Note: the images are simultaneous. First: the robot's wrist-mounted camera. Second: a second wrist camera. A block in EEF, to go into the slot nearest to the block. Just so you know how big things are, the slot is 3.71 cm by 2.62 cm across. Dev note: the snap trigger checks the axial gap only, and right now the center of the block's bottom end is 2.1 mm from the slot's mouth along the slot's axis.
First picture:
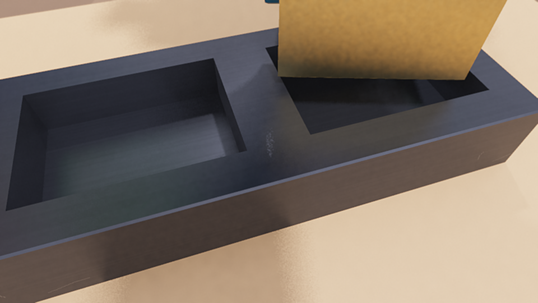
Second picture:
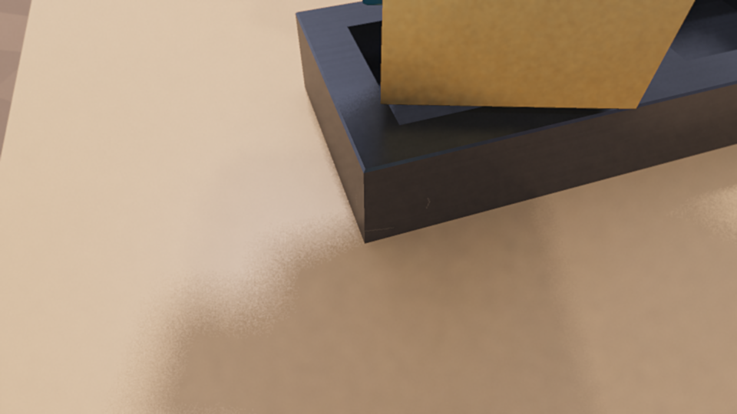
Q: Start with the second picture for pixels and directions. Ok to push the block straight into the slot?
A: Not yet. Roll the block 20° anticlockwise, as seen from its top. Shift the block 2.8 mm to the left and 4.9 mm away from the viewer. Then guide it straight in.
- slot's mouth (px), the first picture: (370, 67)
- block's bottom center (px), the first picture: (361, 42)
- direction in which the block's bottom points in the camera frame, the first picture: [0.00, 0.62, 0.78]
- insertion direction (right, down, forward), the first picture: [0.00, 0.62, 0.78]
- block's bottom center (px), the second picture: (495, 58)
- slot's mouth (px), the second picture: (478, 49)
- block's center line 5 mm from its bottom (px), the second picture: (502, 28)
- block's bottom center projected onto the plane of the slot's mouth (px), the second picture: (492, 69)
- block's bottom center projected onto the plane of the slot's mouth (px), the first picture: (359, 51)
